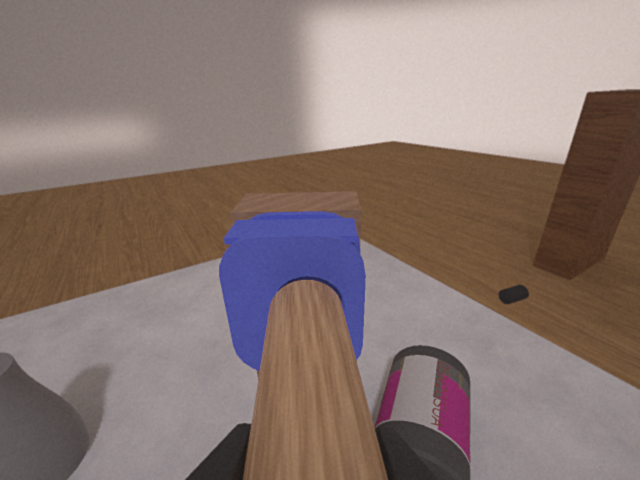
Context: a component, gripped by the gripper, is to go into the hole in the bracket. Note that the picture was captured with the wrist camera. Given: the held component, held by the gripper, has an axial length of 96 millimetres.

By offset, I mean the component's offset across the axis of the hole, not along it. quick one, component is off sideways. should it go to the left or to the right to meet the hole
to the right

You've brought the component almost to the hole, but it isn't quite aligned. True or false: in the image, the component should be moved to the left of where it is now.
False

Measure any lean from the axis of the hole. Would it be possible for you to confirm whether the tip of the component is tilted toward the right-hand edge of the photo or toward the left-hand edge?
It is tilted toward the left-hand edge.

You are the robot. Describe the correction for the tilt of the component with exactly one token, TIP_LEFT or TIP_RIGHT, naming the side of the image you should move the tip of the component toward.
TIP_RIGHT

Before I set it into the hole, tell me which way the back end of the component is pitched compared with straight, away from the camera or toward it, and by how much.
Toward the camera by 7°

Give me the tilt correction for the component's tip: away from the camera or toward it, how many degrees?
Toward the camera, 7°

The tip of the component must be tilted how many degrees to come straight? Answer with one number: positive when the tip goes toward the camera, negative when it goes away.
+7°

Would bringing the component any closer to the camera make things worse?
Yes

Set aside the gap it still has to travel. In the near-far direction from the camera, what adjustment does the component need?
Move it farther from the camera.
